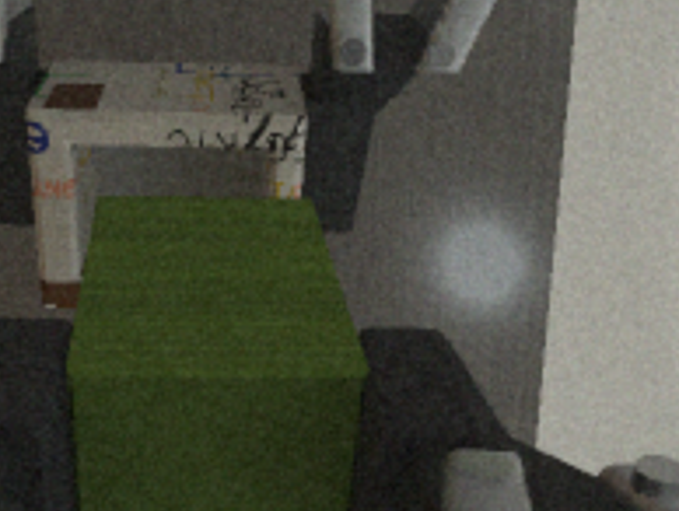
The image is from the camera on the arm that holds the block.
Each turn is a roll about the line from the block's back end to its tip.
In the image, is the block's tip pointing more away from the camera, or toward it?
Away

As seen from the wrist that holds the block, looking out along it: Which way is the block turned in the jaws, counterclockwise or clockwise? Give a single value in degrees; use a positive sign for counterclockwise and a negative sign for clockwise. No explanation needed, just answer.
0
